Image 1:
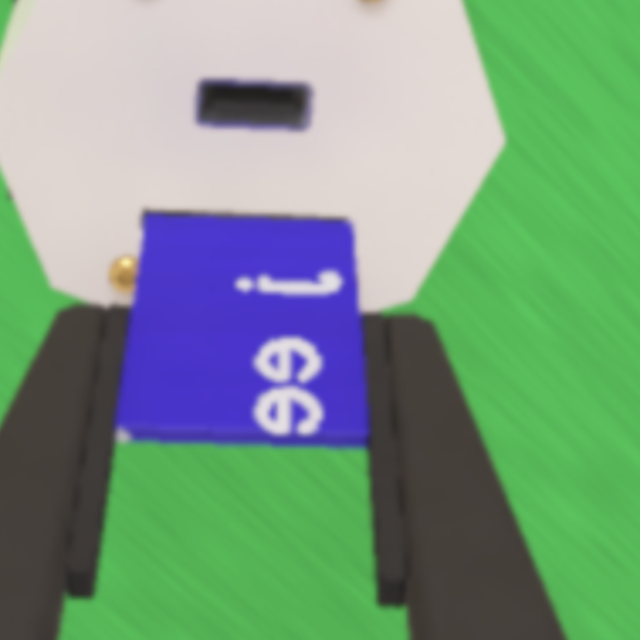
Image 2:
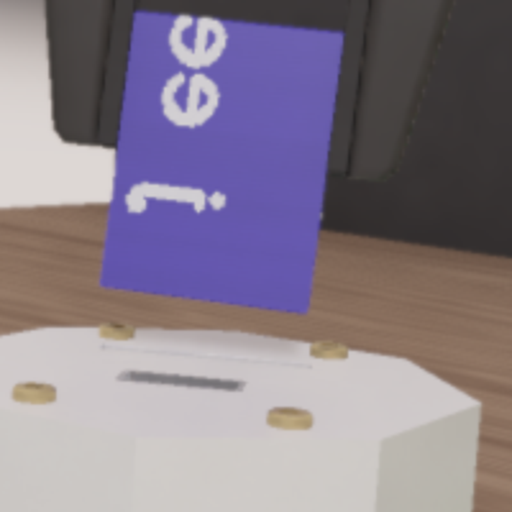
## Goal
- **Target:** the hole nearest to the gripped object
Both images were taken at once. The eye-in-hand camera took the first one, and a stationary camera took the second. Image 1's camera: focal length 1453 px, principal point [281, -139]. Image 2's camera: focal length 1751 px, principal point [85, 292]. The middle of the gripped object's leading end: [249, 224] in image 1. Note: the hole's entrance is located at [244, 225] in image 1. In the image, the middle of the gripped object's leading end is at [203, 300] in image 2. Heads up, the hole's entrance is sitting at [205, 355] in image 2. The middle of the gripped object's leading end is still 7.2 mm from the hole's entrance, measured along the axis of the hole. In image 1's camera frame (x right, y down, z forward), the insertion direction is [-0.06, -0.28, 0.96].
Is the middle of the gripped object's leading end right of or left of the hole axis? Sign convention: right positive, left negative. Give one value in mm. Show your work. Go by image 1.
Leading end at [249, 224], hole at [244, 225]
Gap along the axis ≈ 7.2 mm
Pushed straight in, it lands at [247, 193]
Its miss has a component of 4.6 px right
Scale that way ≈ 8.32 px/mm
Offset = 4.6 / 8.32 = 0.6 mm
So: 0.6

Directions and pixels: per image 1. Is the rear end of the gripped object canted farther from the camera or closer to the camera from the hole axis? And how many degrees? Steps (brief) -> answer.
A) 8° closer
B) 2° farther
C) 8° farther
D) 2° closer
If it were straight, the gripped object would be seen about 30° from end-on
It's seen about 38° from end-on
Its rear end leans 38 - 30 = 8° farther from the camera, so its leading end points closer to the camera
So: C

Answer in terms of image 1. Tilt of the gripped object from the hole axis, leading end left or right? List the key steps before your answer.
Leading end at [249, 224]
30 mm back along its center line: [242, 422]
If it were straight, that would be at [260, 388]
The difference has a component of 20.3 px left
At about 10.44 px/mm, that's 20.3 / 10.44 = 1.9 mm
Its rear end leans asin(1.9 / 30) = 4° that way, so its leading end points right
So: Right

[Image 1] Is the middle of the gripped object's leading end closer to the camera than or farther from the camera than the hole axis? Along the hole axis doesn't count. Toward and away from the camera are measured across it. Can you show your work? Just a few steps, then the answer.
Image 1: leading end at [249, 224], hole at [244, 225]
Image 2: leading end at [203, 300], hole at [205, 355]
Let g be the gap along the axis, d the offset away from image 1's camera, and s the offset to the right in image 1
s ≈ 0.6 mm
In image 1 it looks 0.0 mm out along the axis: 0.51 g + 0.86 d = 0.0
In image 2 it looks 6.3 mm out along the axis: 0.98 g + 0.18 d = 6.3
Solving: g = 7.2 mm, d = -4.3 mm
So: Closer
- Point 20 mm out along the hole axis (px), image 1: [250, 321]
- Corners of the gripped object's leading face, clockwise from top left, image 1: [145, 214], [353, 220], [352, 235], [145, 228]
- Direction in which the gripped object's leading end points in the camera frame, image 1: [0.00, -0.41, 0.91]
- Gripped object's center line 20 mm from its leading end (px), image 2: [225, 127]
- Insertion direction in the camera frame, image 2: [-0.05, 0.99, 0.15]
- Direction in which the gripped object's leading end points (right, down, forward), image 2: [-0.13, 0.99, 0.03]
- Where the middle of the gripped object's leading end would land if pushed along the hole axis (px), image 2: [199, 362]

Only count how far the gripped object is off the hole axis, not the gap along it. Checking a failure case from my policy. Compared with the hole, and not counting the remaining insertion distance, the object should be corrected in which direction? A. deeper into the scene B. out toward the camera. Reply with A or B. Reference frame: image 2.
A
